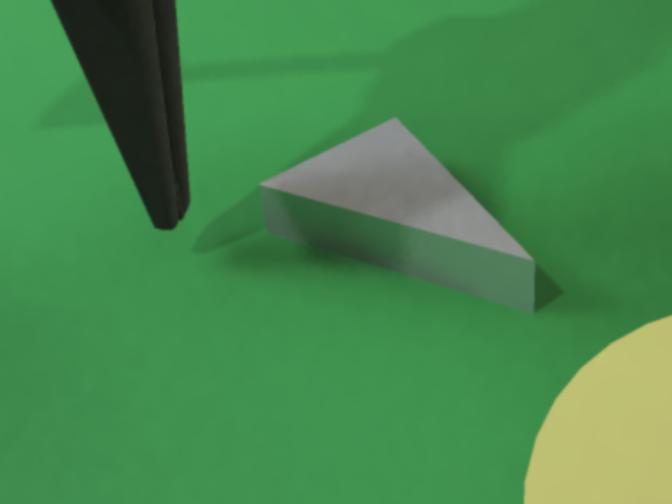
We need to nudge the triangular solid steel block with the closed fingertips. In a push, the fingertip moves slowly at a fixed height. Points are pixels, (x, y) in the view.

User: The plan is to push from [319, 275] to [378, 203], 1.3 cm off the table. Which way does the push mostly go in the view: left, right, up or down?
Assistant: up

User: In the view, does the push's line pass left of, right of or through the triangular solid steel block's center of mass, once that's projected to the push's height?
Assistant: Through it

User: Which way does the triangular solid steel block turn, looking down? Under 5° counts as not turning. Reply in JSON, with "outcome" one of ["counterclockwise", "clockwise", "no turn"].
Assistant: {"outcome": "no turn"}
